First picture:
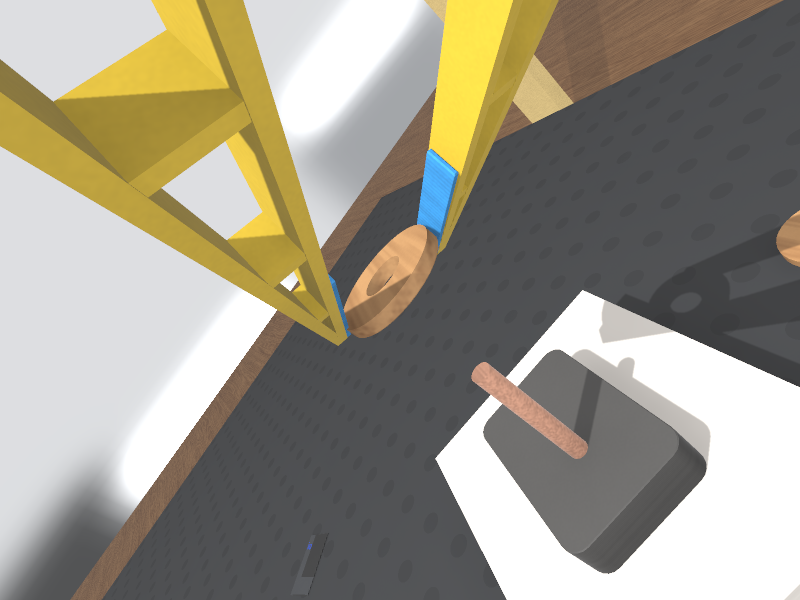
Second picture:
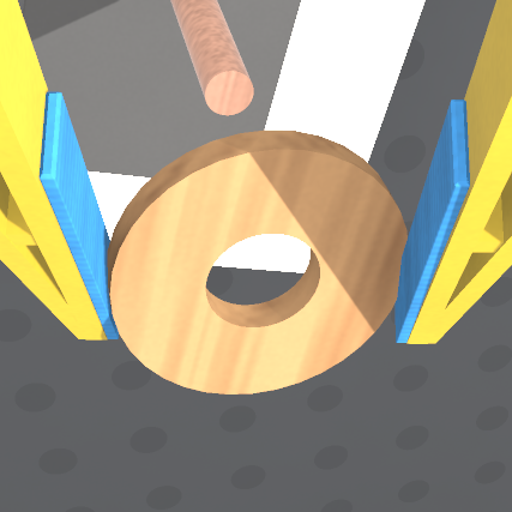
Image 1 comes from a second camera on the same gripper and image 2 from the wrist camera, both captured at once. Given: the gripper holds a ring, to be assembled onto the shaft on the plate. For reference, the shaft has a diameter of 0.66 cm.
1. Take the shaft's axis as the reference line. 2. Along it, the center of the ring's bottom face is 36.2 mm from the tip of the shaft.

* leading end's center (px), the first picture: x=394, y=284
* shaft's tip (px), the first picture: x=480, y=372
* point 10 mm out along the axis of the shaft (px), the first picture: x=455, y=353
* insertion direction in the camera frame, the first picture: [0.73, 0.58, 0.36]
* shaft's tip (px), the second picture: x=229, y=93
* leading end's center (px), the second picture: x=255, y=259
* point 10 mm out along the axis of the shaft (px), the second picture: x=244, y=132
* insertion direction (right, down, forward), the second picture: [-0.23, -0.65, 0.72]
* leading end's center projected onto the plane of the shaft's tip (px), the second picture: x=199, y=97
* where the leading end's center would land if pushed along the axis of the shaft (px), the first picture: x=487, y=360

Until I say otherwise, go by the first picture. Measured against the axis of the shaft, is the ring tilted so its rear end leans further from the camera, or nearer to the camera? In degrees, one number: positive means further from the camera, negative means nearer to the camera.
0

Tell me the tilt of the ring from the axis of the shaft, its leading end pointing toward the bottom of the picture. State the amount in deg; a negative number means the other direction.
-1

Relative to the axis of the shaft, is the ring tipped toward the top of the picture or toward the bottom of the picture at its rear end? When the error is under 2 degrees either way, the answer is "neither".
neither
